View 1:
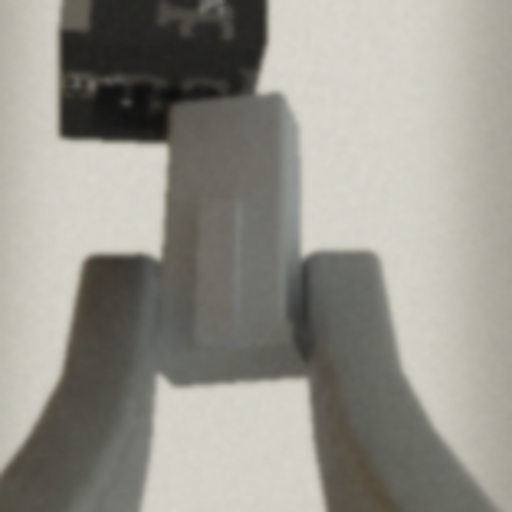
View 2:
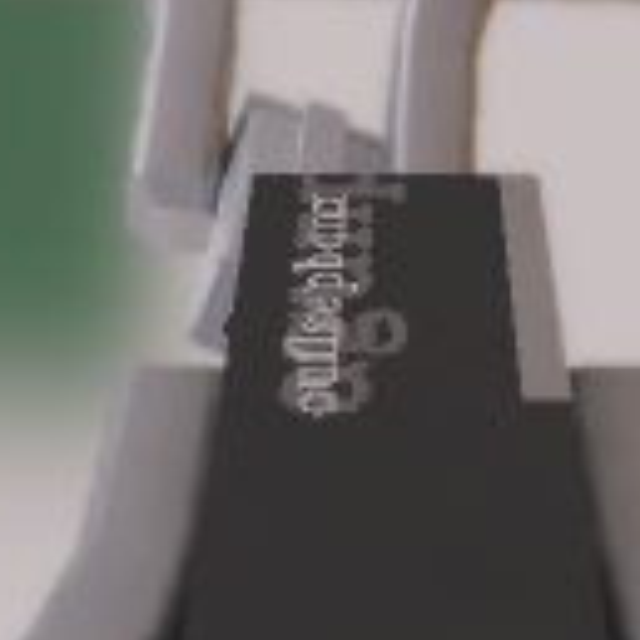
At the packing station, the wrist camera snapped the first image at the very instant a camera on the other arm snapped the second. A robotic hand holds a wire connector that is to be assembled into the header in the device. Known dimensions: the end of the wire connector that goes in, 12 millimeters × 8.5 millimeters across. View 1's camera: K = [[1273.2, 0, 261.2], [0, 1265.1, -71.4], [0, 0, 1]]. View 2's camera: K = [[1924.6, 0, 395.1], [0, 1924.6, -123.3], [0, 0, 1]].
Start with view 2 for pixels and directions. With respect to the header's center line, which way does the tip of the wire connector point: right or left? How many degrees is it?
Left, 1 degree

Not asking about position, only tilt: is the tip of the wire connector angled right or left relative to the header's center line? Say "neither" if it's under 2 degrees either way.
neither

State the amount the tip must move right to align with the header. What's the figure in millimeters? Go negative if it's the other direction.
8

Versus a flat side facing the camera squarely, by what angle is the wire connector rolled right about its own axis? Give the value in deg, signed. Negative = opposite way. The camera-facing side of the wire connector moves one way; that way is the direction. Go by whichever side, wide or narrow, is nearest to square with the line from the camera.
13

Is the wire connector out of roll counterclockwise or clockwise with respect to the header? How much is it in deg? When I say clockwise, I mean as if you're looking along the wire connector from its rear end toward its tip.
Counterclockwise, 21 degrees

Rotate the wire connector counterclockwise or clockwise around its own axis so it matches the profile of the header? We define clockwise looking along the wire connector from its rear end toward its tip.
Clockwise

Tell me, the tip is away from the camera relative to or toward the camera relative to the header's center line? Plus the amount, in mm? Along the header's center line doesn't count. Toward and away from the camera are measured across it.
Away, 1 mm

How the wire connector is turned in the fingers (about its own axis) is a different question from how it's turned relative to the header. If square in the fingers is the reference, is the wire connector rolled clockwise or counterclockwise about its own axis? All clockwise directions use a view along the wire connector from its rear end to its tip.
Counterclockwise
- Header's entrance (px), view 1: [156, 109]
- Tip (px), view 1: [236, 116]
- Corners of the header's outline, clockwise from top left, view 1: [95, 82], [223, 89], [214, 134], [92, 128]
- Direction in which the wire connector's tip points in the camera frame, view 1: [0.01, -0.78, 0.62]
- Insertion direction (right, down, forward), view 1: [-0.02, -0.79, 0.62]
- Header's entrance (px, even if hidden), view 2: [394, 325]
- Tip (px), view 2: [281, 324]
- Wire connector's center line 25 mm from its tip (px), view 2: [305, 164]
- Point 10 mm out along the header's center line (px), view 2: [394, 255]
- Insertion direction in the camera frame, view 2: [0.00, 0.32, -0.95]
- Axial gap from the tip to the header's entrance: 0 mm
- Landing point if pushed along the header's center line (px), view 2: [281, 326]
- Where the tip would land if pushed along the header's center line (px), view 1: [236, 113]

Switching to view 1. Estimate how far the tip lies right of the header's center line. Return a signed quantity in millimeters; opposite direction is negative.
8
